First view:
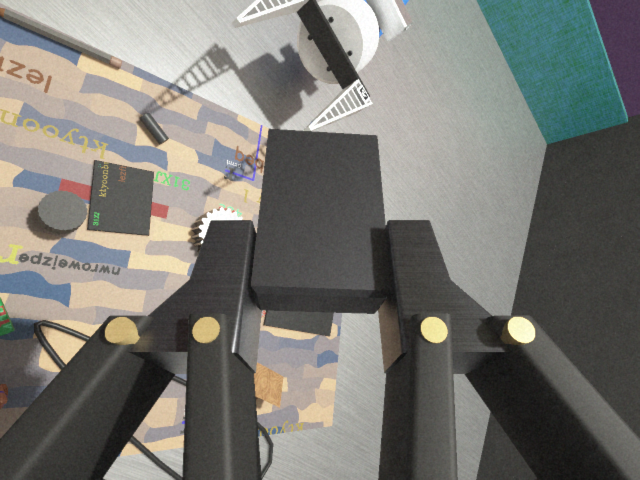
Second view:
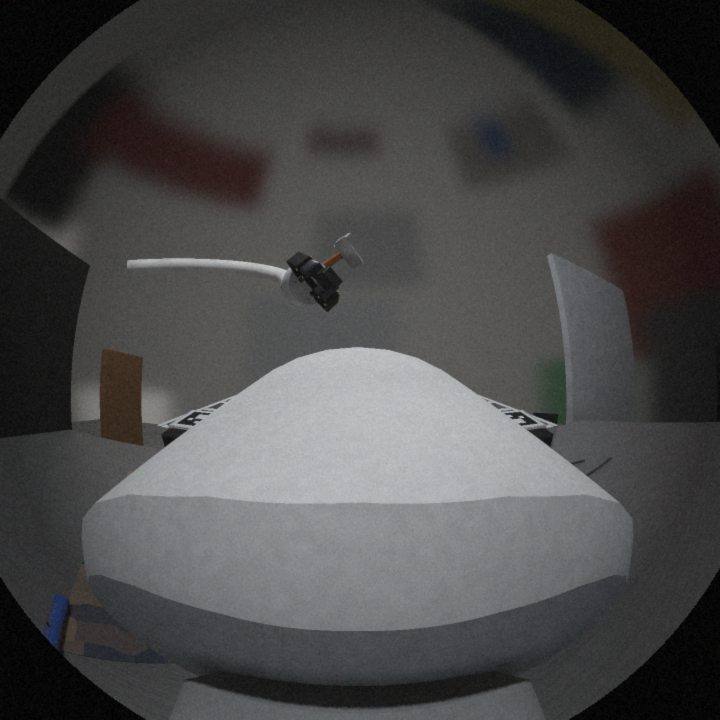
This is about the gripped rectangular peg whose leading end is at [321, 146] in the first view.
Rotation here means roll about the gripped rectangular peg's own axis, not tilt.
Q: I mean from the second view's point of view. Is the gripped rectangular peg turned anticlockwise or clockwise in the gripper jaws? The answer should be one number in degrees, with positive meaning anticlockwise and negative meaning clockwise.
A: 4
